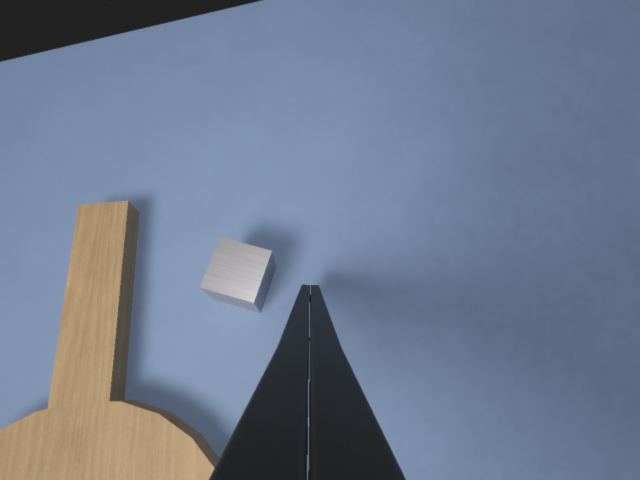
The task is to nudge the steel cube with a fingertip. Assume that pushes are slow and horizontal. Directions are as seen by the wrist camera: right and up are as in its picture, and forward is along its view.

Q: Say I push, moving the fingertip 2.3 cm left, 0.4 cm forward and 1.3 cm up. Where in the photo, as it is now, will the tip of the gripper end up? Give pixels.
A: [264, 269]

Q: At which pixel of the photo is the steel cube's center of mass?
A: [241, 276]

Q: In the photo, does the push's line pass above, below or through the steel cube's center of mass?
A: Above it

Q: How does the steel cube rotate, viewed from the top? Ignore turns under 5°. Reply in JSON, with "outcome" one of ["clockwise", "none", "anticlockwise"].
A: {"outcome": "anticlockwise"}
